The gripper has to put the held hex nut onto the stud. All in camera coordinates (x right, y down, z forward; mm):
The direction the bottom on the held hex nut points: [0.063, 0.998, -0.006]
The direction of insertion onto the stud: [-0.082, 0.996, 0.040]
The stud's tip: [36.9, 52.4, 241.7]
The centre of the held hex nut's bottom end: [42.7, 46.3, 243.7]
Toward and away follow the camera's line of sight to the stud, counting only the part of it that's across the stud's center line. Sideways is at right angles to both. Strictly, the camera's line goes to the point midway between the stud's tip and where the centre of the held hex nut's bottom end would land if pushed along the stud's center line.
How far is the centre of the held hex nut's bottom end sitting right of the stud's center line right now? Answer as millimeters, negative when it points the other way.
+4.8
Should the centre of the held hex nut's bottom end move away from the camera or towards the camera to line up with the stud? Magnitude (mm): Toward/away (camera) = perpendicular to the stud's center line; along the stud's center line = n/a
3.2 mm towards
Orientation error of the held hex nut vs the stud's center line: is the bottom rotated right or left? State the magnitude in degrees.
9° right
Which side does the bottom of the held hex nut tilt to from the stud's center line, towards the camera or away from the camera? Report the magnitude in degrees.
1° towards
